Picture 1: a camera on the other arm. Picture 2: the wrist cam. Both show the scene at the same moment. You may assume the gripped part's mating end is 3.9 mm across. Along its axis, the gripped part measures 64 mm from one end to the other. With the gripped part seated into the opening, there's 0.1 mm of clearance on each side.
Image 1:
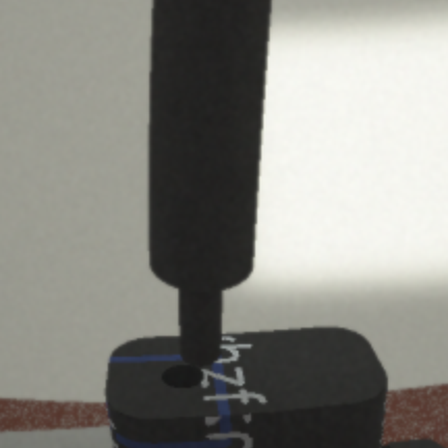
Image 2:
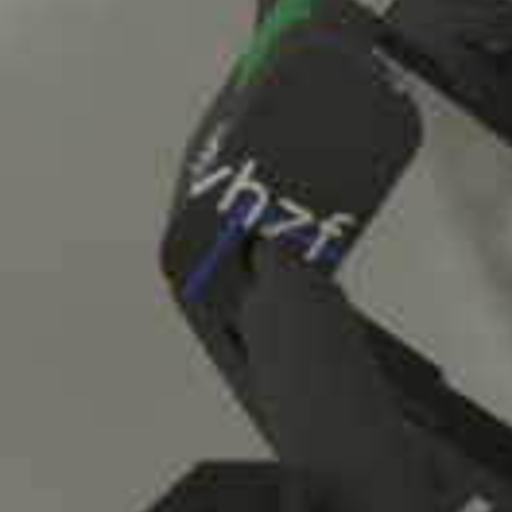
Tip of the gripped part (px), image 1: [200, 353]
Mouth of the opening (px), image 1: [183, 376]
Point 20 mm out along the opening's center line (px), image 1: [171, 180]
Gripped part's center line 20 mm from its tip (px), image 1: [204, 163]
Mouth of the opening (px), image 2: [260, 254]
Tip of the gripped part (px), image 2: [274, 255]
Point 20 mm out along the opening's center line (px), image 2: [252, 365]
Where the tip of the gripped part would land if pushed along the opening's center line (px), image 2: [274, 241]
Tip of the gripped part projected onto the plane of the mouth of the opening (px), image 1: [201, 377]

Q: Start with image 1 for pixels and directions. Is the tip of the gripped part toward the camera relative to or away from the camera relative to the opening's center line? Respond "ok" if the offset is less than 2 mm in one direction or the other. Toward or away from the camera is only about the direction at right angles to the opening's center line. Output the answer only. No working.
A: ok

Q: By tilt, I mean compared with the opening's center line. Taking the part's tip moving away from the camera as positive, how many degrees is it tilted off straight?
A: 10°

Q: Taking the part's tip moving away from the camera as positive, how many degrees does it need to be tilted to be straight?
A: -10°

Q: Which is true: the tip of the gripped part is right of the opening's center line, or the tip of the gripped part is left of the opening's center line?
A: Right

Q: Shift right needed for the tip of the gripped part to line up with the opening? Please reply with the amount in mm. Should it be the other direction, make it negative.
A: -2

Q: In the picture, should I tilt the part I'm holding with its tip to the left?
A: No

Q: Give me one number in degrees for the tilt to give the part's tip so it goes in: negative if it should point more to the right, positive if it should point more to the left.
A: -3°

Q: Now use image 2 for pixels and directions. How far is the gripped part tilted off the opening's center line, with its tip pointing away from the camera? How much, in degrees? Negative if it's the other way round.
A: -2

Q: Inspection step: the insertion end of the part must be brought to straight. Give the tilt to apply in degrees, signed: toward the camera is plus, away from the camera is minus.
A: -2°
